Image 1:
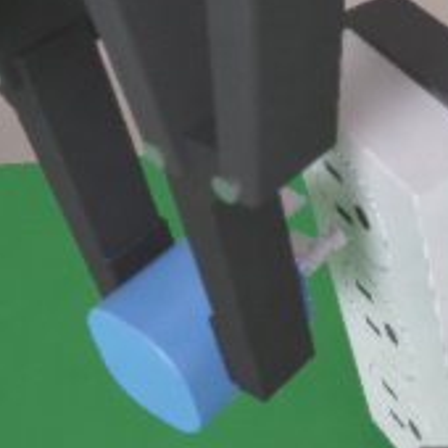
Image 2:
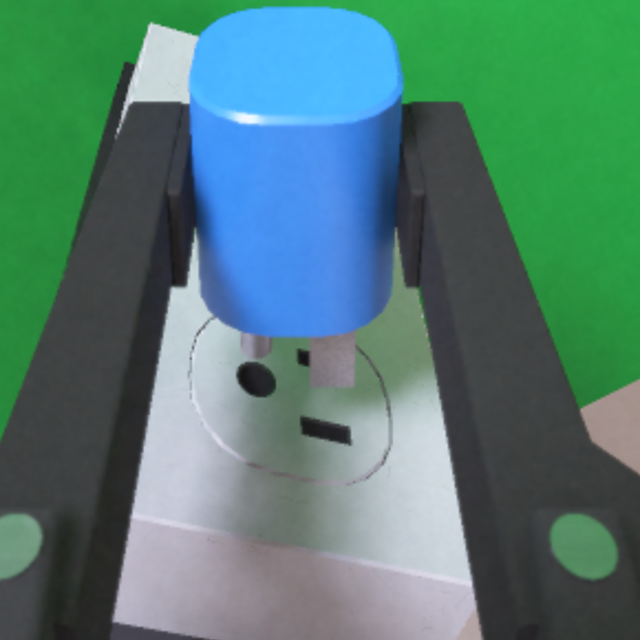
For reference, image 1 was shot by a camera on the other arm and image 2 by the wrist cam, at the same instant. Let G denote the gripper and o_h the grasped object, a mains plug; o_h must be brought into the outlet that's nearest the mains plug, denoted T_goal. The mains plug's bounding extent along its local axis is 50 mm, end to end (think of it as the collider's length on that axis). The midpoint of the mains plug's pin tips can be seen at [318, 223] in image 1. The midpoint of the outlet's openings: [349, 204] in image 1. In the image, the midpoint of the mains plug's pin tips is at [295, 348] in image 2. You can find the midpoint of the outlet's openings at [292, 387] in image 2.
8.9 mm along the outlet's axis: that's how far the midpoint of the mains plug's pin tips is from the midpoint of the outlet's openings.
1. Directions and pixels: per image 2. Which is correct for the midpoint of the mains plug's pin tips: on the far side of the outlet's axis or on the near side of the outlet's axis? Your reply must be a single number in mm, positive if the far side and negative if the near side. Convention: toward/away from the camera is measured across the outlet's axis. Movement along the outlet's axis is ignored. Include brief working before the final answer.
Image 2: tip at [295, 348], outlet at [292, 387]
Image 1: tip at [318, 223], outlet at [349, 204]
Let g be the gap along the axis, d the offset away from image 2's camera, and s the offset to the right in image 2
s ≈ -1.9 mm
In image 2 it looks 4.9 mm out along the axis: 0.72 g + 0.69 d + 0.01 s = 4.9
In image 1 it looks 7.8 mm out along the axis: 0.96 g + 0.24 d + 0.12 s = 7.8
Solving: g = 8.9 mm, d = -2.2 mm
So: -2.2
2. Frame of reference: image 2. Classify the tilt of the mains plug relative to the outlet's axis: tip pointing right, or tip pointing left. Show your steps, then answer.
Tip at [295, 348]
50 mm back along its center line: [295, 57]
If it were straight, that would be at [422, 70]
The difference has a component of 117.2 px left
At about 7.71 px/mm, that's 117.2 / 7.71 = 15.2 mm
Its tail end leans asin(15.2 / 50) = 18° that way, so its tip points right
So: Right
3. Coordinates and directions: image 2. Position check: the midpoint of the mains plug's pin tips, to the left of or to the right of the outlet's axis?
Left
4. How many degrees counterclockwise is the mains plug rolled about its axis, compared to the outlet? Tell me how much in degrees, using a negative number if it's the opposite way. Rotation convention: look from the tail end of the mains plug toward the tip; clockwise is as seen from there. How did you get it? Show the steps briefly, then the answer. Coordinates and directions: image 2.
Across its tip, its midline runs from [241, 348] to [350, 348]
Matched to the outlet, that would run from [241, 350] to [350, 346]
So it's rolled about 2° clockwise
So: -2
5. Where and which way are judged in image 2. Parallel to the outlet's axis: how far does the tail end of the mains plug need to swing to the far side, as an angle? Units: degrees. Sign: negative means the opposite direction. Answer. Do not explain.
8
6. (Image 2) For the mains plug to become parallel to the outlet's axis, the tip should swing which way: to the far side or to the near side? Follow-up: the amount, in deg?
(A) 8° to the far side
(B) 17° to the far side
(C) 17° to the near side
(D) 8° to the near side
D
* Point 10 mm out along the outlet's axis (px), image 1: [310, 224]
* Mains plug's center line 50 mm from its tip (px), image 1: [143, 373]
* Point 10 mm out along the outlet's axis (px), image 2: [314, 340]
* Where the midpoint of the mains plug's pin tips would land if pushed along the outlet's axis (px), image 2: [276, 391]
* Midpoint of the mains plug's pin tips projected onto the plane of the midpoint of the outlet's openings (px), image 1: [354, 205]
